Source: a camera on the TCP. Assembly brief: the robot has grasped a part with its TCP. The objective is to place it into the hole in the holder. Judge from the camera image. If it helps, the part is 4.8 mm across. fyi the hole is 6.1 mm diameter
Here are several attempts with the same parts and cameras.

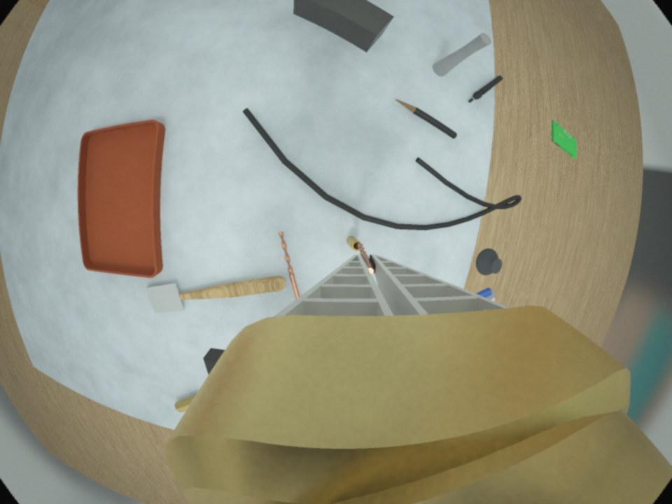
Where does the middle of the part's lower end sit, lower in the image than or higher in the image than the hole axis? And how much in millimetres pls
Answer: higher, 2.1 mm
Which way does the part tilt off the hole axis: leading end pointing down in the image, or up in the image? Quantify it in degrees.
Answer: 0°
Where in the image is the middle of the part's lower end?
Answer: (360, 244)
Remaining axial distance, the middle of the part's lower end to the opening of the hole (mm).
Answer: Hard to tell from this far: probably 0 to 16 mm. A closer look would help.

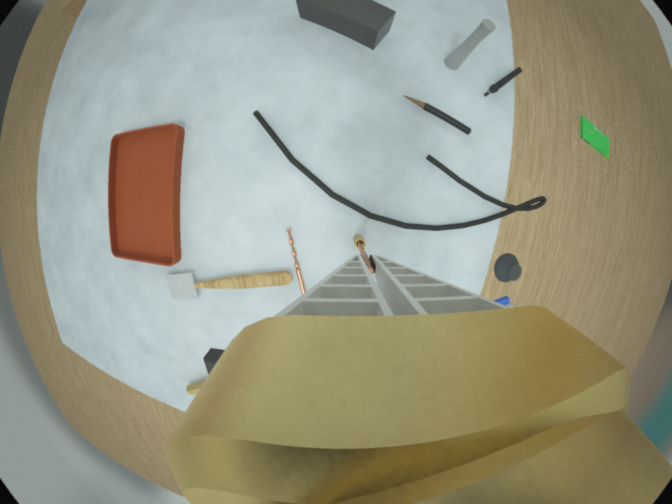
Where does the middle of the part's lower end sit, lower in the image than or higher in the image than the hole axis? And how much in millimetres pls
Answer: 0.0 mm
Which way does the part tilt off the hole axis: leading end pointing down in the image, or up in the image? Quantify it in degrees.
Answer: 0°
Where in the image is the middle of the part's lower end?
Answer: (360, 244)
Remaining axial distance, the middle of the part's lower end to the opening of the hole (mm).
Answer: Hard to tell when looking along the axis: probably 0 to 14 mm. A side view would help.

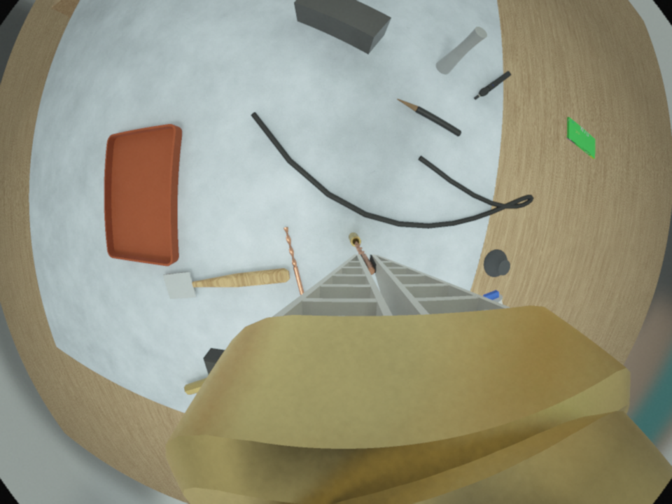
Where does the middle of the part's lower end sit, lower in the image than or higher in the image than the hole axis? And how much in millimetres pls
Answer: 0.0 mm
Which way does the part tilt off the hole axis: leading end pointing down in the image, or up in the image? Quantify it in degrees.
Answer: 0°
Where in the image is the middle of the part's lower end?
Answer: (357, 244)
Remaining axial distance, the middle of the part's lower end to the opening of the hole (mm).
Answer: Hard to tell when looking along the axis: probably 0 to 24 mm. A side view would help.
